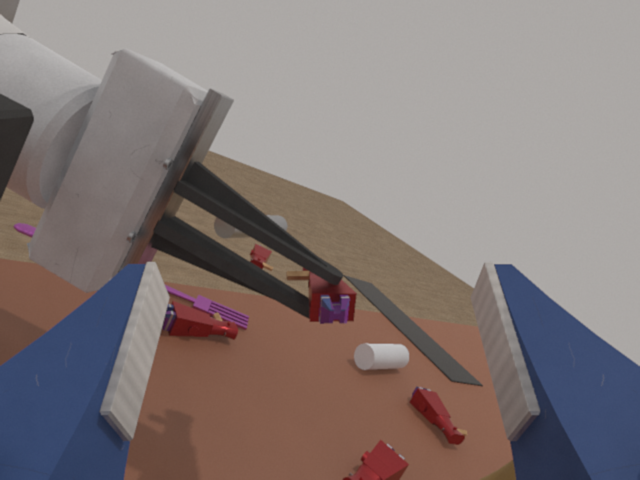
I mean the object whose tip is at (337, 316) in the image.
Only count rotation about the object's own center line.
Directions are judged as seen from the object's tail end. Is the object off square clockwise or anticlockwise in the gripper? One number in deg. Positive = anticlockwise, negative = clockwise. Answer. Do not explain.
-26.1
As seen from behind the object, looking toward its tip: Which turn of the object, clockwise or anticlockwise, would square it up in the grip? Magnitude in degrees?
26.1° anticlockwise
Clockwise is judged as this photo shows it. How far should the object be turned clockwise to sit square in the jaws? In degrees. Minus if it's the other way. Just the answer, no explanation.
26.1
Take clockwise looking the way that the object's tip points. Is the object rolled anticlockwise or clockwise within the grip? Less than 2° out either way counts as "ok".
Clockwise
